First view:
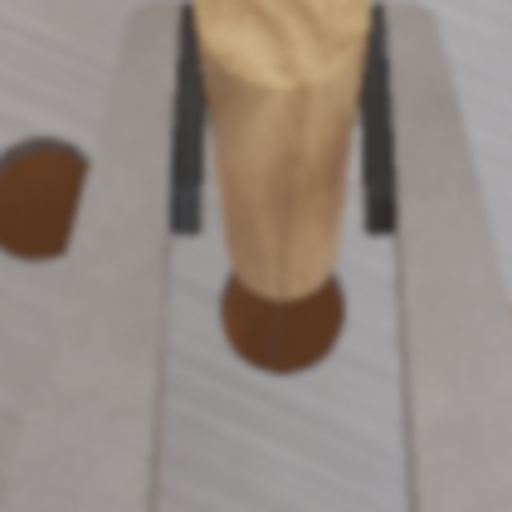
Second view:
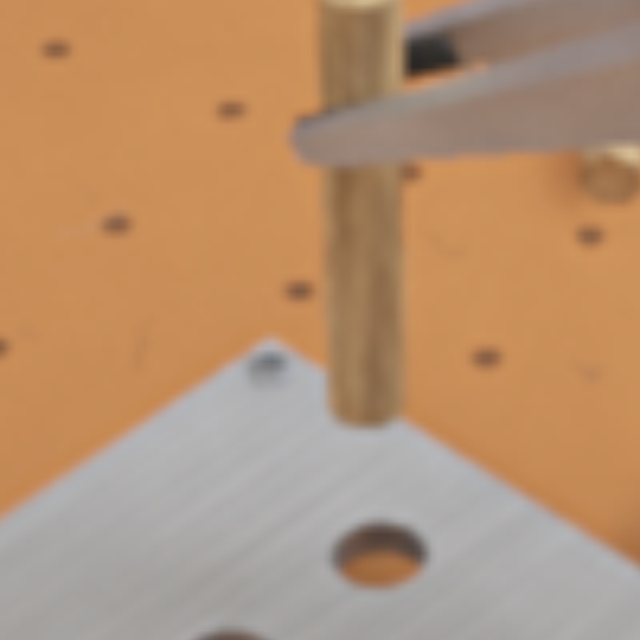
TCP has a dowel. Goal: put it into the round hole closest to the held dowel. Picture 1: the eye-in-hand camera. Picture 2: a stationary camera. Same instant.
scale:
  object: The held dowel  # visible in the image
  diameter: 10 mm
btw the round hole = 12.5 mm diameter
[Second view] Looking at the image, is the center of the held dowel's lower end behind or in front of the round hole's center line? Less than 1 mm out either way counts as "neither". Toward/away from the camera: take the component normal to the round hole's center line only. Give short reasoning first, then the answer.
Tip at (367, 403), round hole at (379, 555)
Gap along the axis ≈ 26.4 mm
Pushed straight in, it lands at (370, 552)
Its miss has a component of 2.7 px away from the viewer
Scale that way ≈ 5.38 px/mm
Offset = 2.7 / 5.38 = 0.5 mm
Answer: neither
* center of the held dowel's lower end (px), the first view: (283, 240)
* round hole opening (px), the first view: (282, 308)
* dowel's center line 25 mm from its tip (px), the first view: (283, 173)
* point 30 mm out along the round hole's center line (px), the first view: (282, 246)
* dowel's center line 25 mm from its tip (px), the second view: (364, 253)
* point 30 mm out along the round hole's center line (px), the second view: (375, 384)
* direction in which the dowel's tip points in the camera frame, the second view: [-0.11, 0.79, 0.60]
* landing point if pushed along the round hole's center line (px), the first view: (283, 294)
